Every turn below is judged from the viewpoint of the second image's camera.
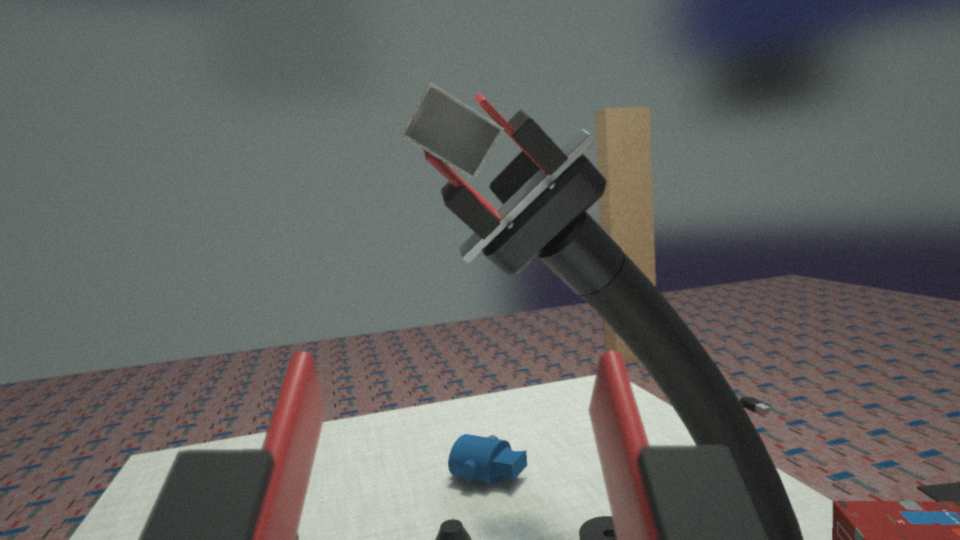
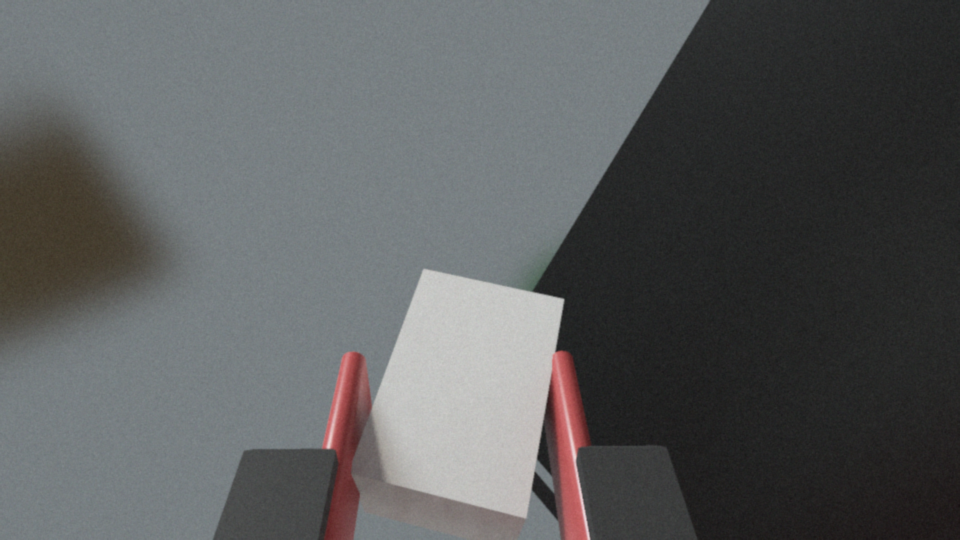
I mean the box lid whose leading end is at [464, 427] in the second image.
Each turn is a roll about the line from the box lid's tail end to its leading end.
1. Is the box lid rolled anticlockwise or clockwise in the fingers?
Clockwise
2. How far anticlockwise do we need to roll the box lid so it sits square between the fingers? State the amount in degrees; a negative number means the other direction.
14
